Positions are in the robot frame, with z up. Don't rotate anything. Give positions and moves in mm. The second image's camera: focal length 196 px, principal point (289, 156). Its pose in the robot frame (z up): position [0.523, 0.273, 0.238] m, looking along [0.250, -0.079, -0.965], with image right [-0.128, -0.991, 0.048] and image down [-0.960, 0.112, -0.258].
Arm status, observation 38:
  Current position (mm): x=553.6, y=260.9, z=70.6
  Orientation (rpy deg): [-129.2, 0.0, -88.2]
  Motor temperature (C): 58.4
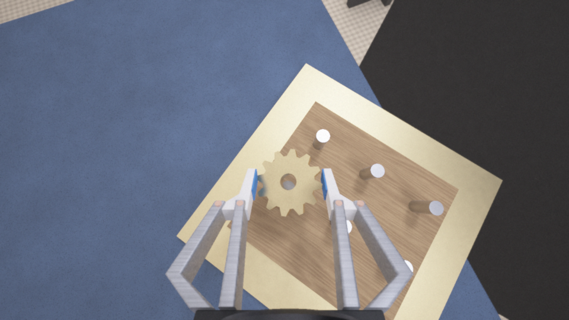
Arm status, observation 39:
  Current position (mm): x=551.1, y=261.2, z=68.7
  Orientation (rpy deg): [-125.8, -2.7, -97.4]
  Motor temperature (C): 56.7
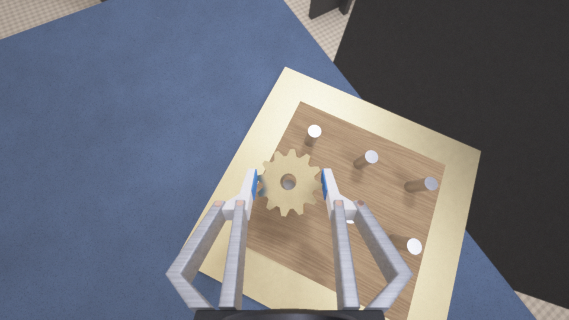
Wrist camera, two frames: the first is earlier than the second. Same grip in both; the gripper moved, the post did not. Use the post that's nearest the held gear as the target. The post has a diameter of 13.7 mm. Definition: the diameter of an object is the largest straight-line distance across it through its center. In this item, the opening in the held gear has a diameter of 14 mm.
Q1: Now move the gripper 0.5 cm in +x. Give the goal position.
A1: x=556.1, y=261.2, z=68.7
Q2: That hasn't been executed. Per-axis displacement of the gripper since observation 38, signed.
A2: x=-2.5, y=0.3, z=-1.9
